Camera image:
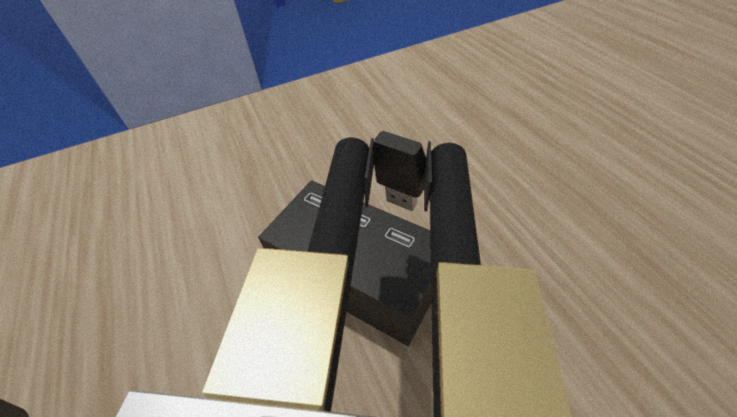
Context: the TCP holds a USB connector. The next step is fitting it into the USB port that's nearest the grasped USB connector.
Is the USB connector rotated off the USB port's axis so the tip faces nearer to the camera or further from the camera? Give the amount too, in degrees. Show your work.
Tip at [401, 202]
30 mm back along its center line: [398, 152]
If it were straight, that would be at [403, 146]
The difference has a component of 5.3 px nearer to the camera
At about 1.93 px/mm, that's 5.3 / 1.93 = 2.7 mm
Its back end leans asin(2.7 / 30) = 5° that way, so its tip points further from the camera
Answer: Further, 5°
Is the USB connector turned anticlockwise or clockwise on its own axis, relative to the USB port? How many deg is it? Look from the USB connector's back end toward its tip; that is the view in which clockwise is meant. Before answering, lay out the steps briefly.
Across its tip, its midline runs from [388, 197] to [415, 207]
Matched to the USB port, that would run from [388, 197] to [414, 207]
So it's rolled about 0°
Answer: 0°
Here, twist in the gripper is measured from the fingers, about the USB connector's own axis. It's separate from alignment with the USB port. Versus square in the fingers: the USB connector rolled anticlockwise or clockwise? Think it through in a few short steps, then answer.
Across its tip, its midline runs from [388, 197] to [415, 207]
Square in the fingers, that would run from [387, 202] to [416, 202]
So it's rolled about 24° clockwise
Answer: Clockwise
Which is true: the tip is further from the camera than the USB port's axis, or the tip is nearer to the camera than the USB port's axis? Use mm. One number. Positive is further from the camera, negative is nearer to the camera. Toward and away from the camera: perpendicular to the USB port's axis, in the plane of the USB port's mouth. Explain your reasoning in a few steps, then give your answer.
Tip at [401, 202], USB port at [399, 237]
Gap along the axis ≈ 29.5 mm
Pushed straight in, it lands at [400, 243]
Its miss has a component of 5.9 px nearer to the camera
Scale that way ≈ 1.73 px/mm
Offset = 5.9 / 1.73 = 3.4 mm
Answer: -3.4
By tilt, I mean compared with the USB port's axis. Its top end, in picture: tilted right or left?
left
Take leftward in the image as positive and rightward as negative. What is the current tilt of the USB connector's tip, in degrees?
-3°
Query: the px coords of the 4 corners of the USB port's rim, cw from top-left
[390, 228], [413, 238], [409, 246], [385, 235]
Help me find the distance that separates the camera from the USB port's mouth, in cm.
17.8 cm
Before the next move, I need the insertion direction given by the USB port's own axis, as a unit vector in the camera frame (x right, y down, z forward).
[0.05, 0.64, 0.77]
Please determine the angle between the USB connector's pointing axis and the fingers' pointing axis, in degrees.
81°
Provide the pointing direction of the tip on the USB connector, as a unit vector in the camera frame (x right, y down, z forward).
[0.11, 0.57, 0.82]
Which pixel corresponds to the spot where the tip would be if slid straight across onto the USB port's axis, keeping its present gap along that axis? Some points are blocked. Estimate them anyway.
[400, 196]
